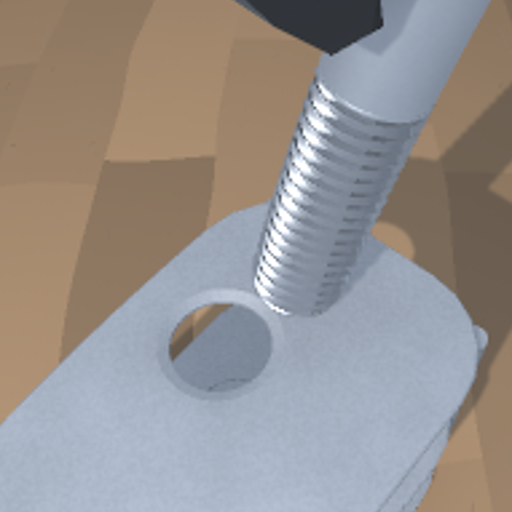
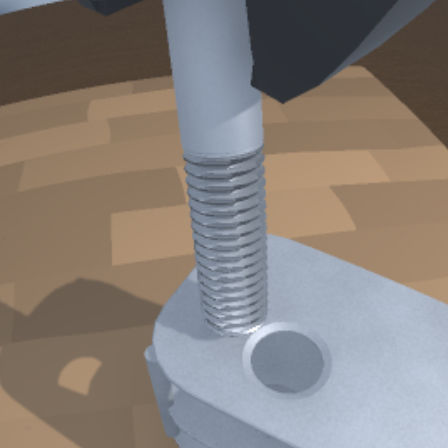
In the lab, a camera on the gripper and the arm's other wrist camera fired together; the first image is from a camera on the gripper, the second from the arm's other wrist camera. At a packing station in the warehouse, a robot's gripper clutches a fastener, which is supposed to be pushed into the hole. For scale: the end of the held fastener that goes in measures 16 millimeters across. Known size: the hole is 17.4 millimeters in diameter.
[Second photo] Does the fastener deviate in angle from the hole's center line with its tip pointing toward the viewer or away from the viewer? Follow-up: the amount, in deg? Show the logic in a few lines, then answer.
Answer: If it were straight, the fastener would be seen about 36° from end-on
It's seen about 49° from end-on
Its top leans 49 - 36 = 13° away from the viewer, so its tip points toward the viewer
Final answer: Toward, 13 degrees
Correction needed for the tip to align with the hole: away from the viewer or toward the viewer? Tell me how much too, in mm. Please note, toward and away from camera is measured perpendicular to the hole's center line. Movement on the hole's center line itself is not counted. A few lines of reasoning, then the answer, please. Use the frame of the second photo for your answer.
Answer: The second photo: tip at (235, 316), hole at (287, 358)
The first photo: tip at (295, 281), hole at (219, 342)
Let g be the gap along the axis, d the offset away from the second photo's camera, and s the offset to the right in the second photo
s ≈ -13.8 mm
In the second photo it looks 7.0 mm out along the axis: 0.53 g + 0.84 d + 0.1 s = 7.0
In the first photo it looks 7.5 mm out along the axis: 0.52 g - 0.46 d - 0.72 s = 7.5
Solving: g = 2.7 mm, d = 8.3 mm
Final answer: Toward, 8.3 mm
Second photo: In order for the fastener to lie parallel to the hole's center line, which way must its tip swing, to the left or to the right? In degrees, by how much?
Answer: Left, 6 degrees
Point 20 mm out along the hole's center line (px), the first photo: (206, 268)
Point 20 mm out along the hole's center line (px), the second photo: (299, 306)
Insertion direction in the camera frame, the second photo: [0.05, 0.62, 0.78]
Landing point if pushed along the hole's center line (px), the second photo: (234, 322)
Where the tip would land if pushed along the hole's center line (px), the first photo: (295, 290)
